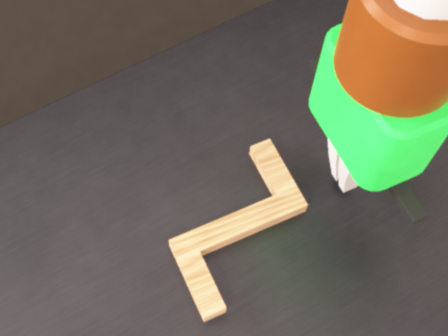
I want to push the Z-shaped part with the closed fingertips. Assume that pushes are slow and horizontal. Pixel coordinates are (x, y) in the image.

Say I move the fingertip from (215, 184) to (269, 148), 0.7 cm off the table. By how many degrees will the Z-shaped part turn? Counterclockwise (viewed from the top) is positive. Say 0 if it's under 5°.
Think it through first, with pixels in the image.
In the image, it goes mostly right.
The center of mass is at (238, 225).
The push's line passes above the center of mass.
Pushing right, above the center of mass, turns it clockwise.
Answer: -8
